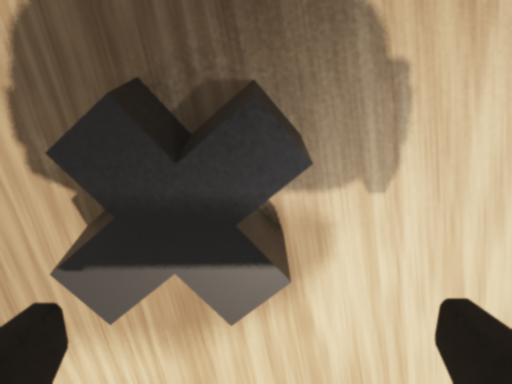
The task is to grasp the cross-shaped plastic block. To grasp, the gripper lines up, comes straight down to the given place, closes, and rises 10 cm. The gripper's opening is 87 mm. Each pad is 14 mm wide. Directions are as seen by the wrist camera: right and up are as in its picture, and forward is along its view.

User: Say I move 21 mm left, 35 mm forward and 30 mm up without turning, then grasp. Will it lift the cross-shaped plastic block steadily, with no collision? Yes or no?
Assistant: Yes
